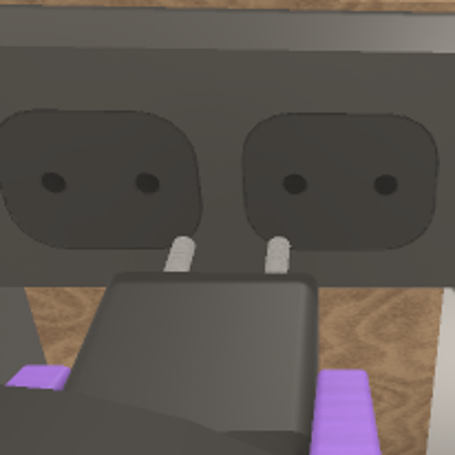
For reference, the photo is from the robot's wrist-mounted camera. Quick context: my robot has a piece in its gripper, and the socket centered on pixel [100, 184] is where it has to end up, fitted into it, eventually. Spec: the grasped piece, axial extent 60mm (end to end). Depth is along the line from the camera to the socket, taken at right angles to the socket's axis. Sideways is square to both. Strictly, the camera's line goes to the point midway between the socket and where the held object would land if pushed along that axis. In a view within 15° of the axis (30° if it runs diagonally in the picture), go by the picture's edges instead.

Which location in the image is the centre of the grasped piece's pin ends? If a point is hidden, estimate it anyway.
(232, 244)
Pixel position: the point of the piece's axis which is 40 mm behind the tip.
(201, 387)
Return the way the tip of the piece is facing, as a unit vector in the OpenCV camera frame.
[-0.04, -0.56, 0.83]
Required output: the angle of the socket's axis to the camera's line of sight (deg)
34°
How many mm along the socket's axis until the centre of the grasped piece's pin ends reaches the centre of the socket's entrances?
10 mm
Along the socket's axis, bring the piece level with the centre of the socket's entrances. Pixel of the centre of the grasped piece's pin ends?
(237, 218)
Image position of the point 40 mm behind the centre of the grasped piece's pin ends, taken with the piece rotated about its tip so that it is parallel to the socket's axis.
(201, 387)
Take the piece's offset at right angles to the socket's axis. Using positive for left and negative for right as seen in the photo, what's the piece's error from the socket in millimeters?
-28 mm
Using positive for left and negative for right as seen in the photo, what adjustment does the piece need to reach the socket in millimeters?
+28 mm
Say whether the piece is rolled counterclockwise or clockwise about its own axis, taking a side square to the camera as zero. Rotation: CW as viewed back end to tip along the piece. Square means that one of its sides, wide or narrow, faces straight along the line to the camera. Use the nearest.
Counterclockwise
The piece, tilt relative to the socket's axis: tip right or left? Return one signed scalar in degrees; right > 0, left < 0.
0
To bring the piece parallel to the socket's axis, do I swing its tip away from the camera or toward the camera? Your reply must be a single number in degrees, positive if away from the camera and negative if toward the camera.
0
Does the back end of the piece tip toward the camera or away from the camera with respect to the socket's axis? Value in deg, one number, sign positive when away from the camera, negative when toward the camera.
0
